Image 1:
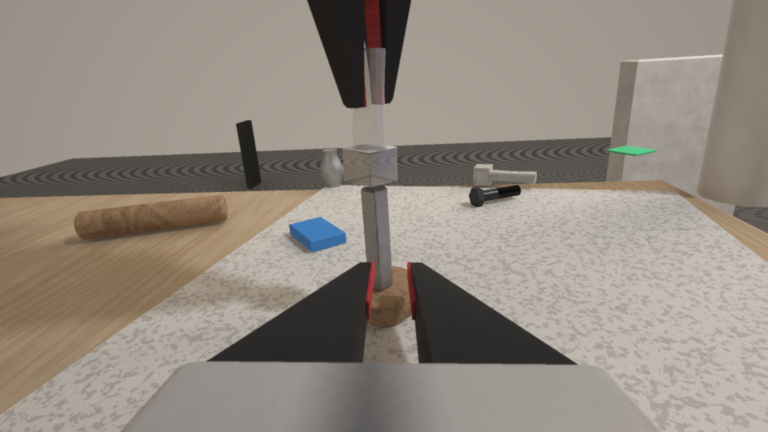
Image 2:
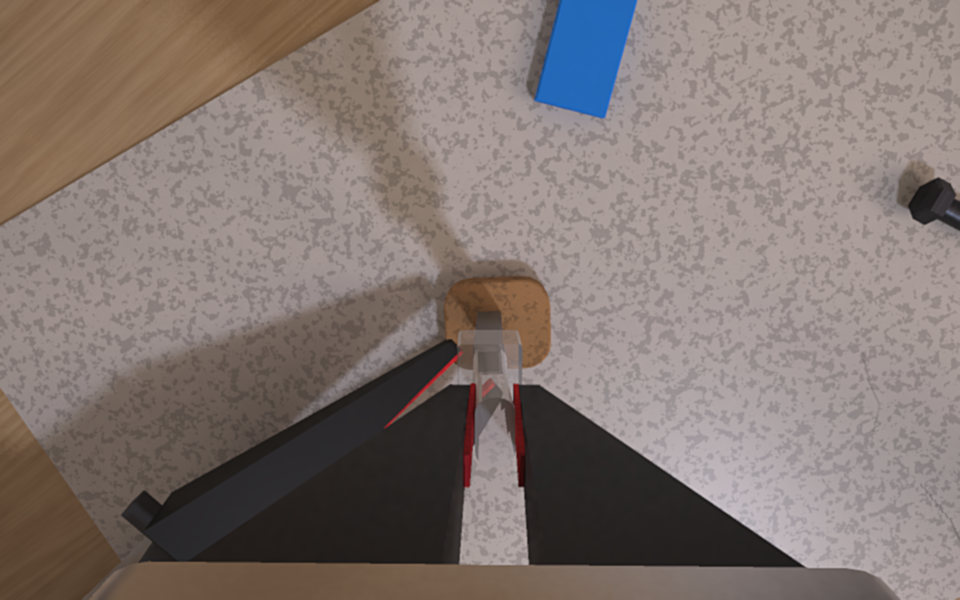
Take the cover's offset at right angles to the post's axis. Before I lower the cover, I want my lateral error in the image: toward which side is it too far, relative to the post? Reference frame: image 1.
The left.

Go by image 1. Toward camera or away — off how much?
1 mm away from the camera.

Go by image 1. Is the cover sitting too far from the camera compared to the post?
Yes

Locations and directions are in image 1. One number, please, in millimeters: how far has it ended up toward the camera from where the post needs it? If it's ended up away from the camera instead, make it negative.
-1 mm

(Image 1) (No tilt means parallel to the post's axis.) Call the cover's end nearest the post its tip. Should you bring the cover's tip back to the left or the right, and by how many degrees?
The right, 2°

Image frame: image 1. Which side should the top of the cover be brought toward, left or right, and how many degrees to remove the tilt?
Left, 2°

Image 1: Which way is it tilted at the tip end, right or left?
left
